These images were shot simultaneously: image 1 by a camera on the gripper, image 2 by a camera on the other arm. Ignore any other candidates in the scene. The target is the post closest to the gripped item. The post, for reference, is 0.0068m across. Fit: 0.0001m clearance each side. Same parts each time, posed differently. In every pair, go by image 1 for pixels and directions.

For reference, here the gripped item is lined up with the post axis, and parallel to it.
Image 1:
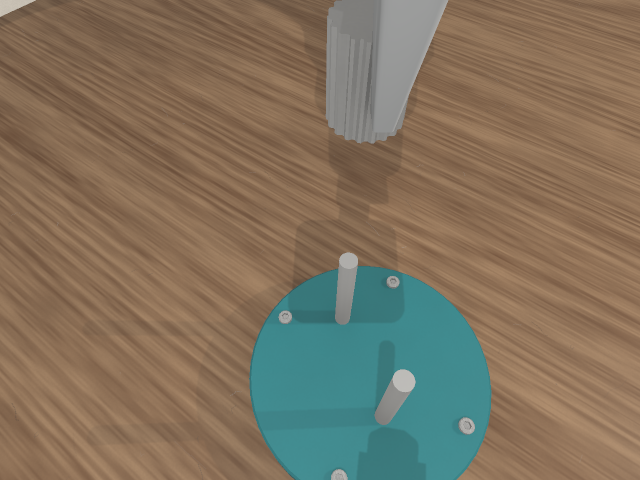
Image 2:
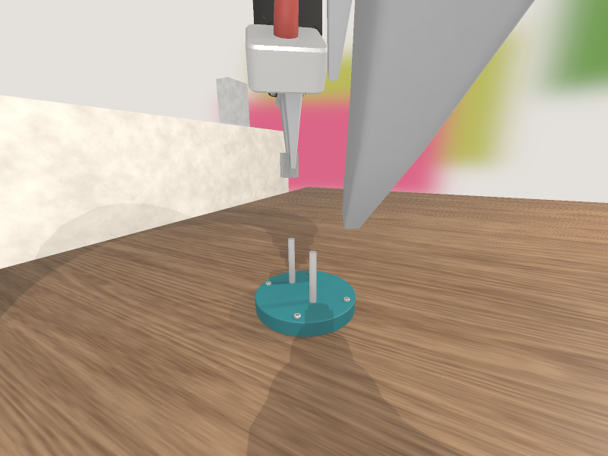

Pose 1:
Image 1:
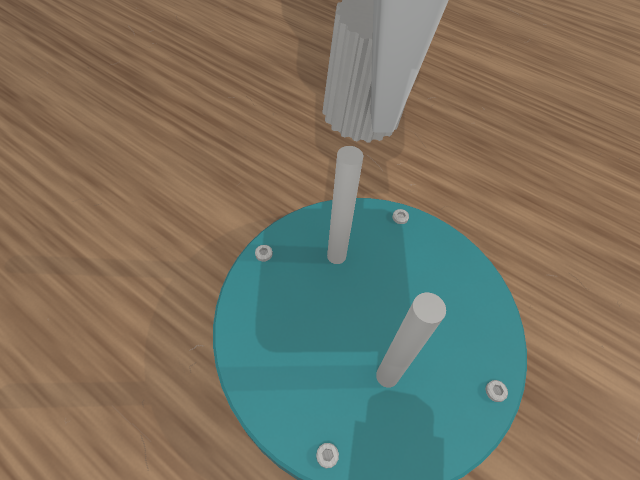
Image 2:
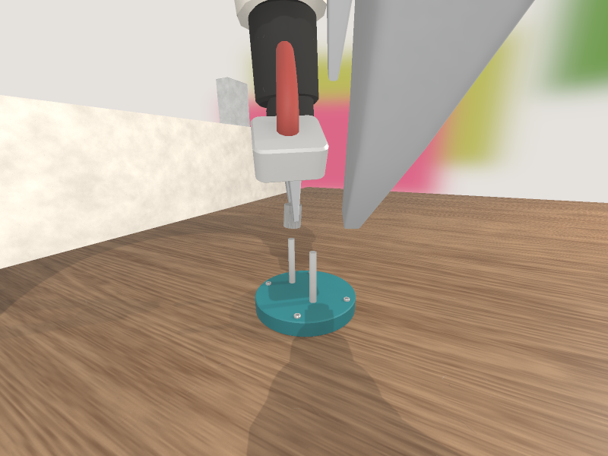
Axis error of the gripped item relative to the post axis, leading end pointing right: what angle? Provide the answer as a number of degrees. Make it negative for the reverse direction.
-4

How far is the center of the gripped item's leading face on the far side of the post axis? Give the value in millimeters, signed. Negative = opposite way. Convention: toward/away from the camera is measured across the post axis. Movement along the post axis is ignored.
0

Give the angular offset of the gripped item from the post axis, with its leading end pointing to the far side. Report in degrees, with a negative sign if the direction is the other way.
1

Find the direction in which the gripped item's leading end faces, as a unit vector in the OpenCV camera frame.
[-0.10, 0.53, 0.84]

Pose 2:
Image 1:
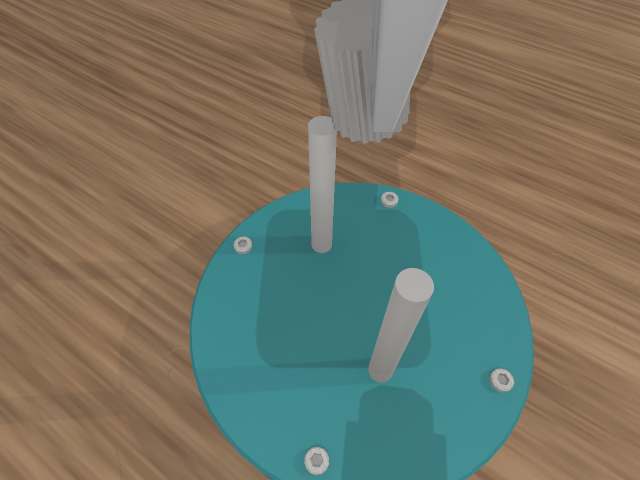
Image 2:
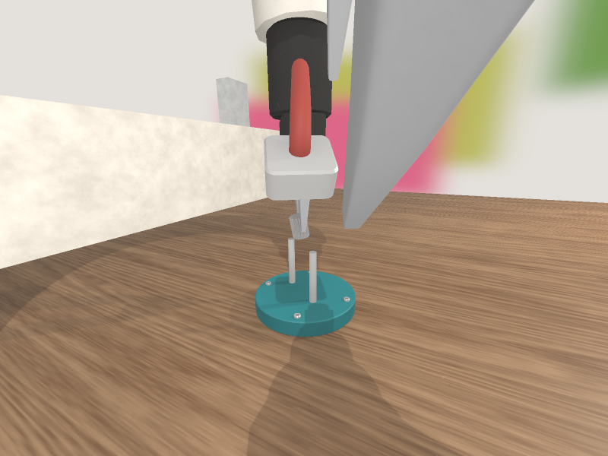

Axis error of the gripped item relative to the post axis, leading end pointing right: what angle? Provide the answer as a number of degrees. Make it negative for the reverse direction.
9

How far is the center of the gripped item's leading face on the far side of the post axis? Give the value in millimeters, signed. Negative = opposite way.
3

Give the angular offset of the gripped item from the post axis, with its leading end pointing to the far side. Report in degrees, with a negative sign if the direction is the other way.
5

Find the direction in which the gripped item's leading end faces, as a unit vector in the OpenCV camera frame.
[0.17, 0.49, 0.85]
